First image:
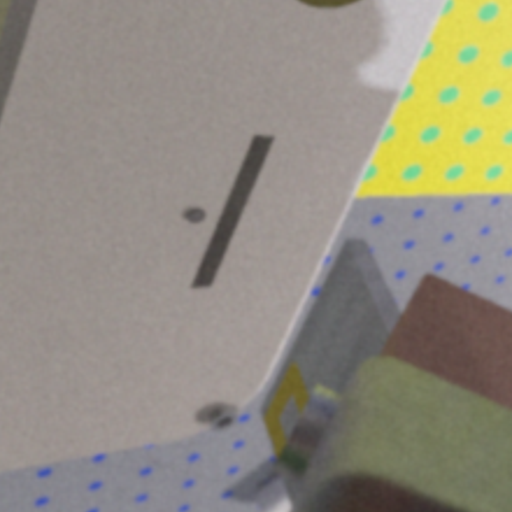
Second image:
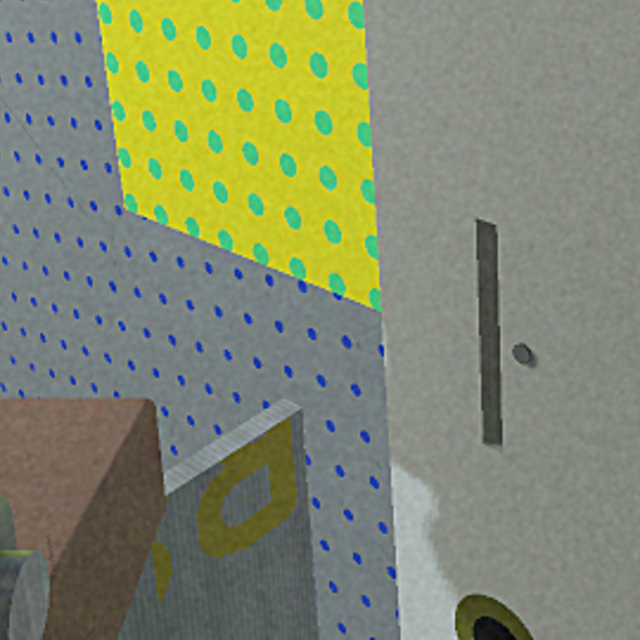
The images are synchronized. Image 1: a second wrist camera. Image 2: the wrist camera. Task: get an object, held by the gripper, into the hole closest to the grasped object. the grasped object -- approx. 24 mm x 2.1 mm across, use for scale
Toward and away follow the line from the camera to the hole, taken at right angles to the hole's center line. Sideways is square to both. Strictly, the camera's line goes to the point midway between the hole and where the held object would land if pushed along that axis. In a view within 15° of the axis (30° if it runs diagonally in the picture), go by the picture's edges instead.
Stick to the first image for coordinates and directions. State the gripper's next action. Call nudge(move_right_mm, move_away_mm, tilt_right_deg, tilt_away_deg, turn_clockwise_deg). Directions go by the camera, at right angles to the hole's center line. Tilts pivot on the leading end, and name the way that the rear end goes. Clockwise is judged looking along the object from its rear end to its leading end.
nudge(-3.4, 5.2, 0, 1, -2)
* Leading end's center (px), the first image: [310, 325]
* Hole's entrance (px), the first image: [231, 214]
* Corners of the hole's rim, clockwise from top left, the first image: [253, 135], [275, 135], [211, 287], [189, 288]
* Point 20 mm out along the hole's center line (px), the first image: [277, 339]
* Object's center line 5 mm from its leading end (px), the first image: [325, 361]
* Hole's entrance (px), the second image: [489, 339]
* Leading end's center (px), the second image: [304, 524]
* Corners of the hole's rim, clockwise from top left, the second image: [475, 218], [496, 225], [502, 453], [482, 444]
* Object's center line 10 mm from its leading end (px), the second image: [207, 595]
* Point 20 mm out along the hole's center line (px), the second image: [335, 439]
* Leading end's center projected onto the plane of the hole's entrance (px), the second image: [489, 394]
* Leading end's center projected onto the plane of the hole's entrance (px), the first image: [250, 175]
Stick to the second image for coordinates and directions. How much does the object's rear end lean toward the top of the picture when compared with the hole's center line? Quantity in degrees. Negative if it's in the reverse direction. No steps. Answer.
-1
